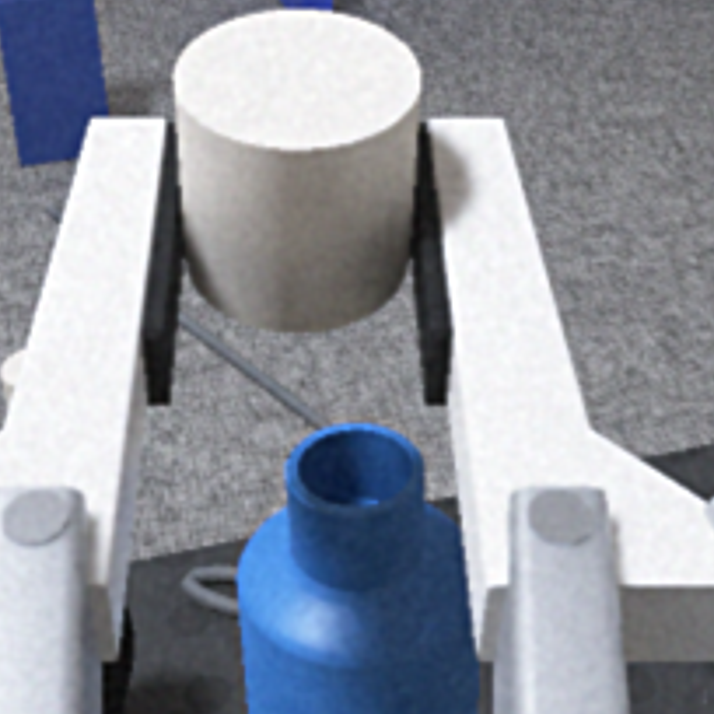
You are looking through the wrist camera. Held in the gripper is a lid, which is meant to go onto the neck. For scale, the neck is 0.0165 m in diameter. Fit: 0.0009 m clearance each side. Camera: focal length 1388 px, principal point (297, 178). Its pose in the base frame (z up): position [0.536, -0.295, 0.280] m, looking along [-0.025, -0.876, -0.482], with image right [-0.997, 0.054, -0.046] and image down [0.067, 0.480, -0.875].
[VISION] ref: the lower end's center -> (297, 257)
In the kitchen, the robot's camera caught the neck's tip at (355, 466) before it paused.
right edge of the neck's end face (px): (425, 463)
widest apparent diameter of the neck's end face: 141 px
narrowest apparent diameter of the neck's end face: 93 px
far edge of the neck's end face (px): (352, 421)
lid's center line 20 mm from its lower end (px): (297, 88)
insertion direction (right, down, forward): [0.05, 0.87, 0.48]
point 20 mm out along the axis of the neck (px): (350, 325)
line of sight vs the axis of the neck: 49.4°
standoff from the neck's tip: 35.3 mm
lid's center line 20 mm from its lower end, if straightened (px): (287, 71)
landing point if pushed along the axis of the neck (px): (312, 528)
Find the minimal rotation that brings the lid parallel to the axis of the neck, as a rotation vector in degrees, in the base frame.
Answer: [9, 2, 0]
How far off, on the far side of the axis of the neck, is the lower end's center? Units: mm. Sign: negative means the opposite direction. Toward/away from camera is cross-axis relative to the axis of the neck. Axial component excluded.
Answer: -10.0
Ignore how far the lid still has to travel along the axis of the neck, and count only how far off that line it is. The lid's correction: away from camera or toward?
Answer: Away from the camera.
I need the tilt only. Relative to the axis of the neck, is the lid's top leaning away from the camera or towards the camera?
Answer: towards
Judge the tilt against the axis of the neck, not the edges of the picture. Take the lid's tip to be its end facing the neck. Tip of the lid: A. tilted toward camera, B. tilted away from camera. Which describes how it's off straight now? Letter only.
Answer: B
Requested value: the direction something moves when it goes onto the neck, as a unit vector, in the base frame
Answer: [0.00, 0.00, -1.00]
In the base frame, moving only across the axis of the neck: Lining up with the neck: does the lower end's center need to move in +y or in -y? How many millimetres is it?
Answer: -y, 9.7 mm
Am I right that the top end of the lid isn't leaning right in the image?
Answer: No
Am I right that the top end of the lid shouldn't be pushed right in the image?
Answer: Yes
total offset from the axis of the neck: 11.2 mm
